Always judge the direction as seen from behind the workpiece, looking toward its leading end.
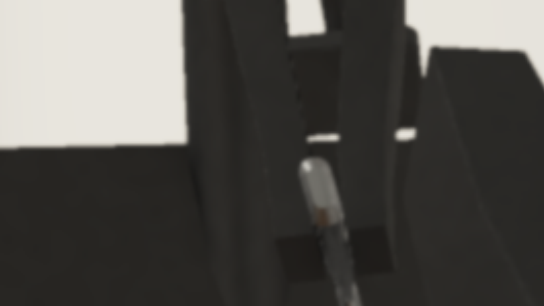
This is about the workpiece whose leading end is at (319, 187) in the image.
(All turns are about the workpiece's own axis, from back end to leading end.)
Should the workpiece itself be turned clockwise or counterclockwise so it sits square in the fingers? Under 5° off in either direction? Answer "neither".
Counterclockwise
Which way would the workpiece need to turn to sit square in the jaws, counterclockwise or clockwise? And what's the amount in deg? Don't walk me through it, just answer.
Counterclockwise, 9°
